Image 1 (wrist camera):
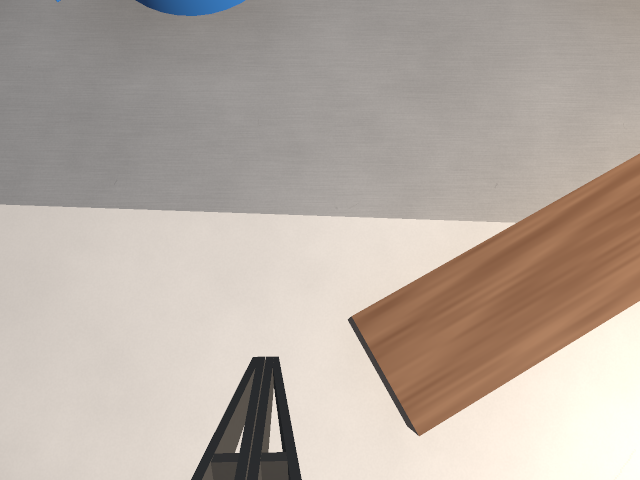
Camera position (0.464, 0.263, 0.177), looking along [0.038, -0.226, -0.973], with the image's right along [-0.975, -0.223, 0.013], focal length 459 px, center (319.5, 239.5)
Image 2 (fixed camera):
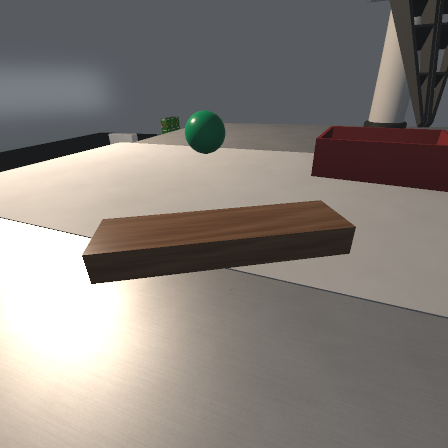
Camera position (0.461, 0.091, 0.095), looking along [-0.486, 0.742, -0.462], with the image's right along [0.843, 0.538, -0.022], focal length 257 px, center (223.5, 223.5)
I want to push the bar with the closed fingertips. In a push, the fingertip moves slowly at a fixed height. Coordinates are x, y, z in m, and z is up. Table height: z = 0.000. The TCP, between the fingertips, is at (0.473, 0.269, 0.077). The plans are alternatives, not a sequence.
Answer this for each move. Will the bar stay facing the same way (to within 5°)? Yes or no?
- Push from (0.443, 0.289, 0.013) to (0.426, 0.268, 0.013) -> Yes
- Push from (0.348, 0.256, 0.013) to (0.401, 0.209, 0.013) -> No
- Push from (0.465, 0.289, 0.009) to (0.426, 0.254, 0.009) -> Yes
